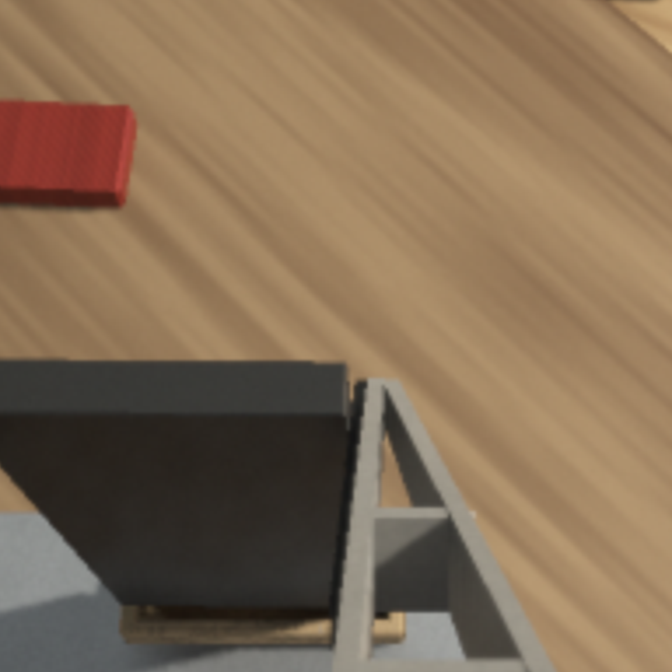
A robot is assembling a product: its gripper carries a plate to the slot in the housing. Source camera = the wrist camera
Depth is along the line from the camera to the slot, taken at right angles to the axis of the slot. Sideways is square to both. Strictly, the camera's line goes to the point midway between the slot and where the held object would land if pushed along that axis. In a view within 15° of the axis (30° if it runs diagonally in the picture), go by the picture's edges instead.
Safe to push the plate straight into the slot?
No. Tilt the plate's top 4° away from the camera, pivoting on its bottom. Move the plate 1.6 mm right and 1.4 mm towards the camera. Then guide it straight in.
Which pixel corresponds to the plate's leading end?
(246, 588)
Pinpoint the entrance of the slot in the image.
(262, 597)
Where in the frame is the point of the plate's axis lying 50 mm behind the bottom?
(192, 474)
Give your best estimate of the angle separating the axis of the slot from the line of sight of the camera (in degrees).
17°
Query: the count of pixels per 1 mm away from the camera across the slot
7.5
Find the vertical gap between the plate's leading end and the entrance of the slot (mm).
1.5 mm
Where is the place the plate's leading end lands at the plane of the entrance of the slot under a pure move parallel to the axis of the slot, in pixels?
(247, 591)
